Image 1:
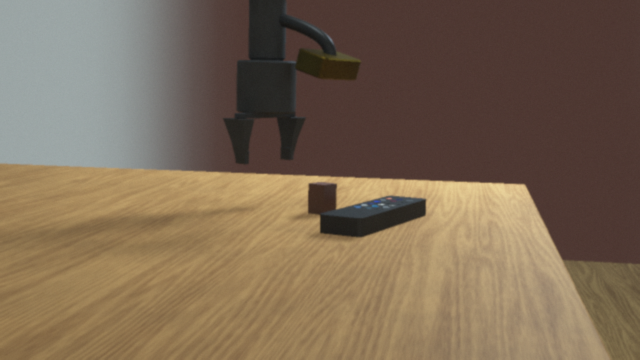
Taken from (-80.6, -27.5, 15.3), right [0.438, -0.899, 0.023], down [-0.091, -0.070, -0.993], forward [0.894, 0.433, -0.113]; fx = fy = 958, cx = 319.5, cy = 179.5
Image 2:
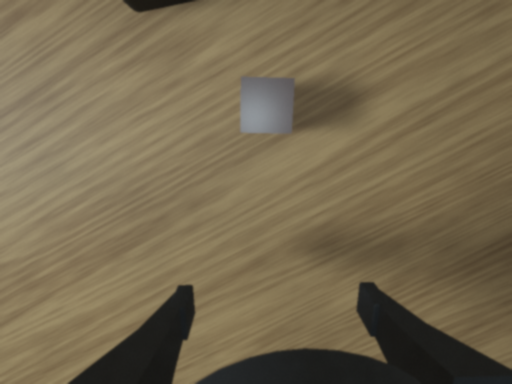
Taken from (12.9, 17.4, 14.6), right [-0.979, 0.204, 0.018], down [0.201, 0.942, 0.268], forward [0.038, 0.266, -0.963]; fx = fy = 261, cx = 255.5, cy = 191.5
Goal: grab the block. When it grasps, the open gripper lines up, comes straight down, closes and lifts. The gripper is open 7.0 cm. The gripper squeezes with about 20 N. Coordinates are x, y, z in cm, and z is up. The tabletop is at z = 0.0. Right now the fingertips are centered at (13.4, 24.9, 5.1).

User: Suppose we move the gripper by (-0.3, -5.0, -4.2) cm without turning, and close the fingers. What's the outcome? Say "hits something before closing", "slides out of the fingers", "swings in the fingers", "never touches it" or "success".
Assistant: never touches it
